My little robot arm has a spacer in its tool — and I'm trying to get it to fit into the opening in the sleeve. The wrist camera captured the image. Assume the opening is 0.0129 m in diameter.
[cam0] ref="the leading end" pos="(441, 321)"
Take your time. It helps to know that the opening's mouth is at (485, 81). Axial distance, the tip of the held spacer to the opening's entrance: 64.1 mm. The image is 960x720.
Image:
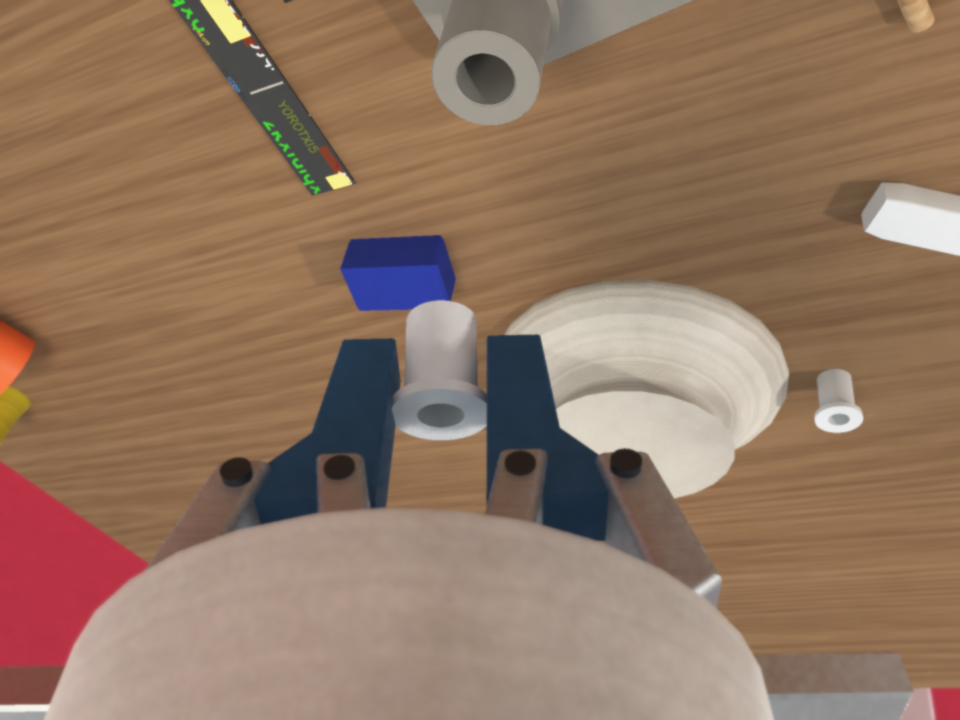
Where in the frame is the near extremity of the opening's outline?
(490, 55)
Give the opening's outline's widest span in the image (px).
59
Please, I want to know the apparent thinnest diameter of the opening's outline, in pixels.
50
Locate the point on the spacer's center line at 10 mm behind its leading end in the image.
(441, 368)
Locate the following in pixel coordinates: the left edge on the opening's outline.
(456, 73)
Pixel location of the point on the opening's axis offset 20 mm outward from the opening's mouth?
(471, 138)
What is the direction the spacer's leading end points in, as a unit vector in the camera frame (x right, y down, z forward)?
[-0.02, -0.83, 0.56]
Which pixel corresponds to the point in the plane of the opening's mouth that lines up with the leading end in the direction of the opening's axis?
(490, 107)
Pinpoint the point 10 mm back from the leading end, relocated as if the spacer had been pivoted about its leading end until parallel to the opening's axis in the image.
(431, 365)
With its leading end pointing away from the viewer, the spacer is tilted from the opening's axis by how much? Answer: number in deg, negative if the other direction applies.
-2.7
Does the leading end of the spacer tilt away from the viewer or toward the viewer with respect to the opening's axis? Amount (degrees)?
2.7 degrees toward
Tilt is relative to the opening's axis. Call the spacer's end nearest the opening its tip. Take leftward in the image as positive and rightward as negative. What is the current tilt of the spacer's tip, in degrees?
9.9°
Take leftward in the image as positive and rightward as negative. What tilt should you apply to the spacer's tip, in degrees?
-9.9°
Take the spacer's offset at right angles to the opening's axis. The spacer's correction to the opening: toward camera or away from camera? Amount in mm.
Toward camera, 6.3 mm.
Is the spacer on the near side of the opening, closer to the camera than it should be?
No
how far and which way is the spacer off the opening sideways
2.5 mm right
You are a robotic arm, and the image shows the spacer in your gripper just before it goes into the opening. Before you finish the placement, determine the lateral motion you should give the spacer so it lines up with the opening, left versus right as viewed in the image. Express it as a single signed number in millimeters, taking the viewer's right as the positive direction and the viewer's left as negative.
-2.5 mm
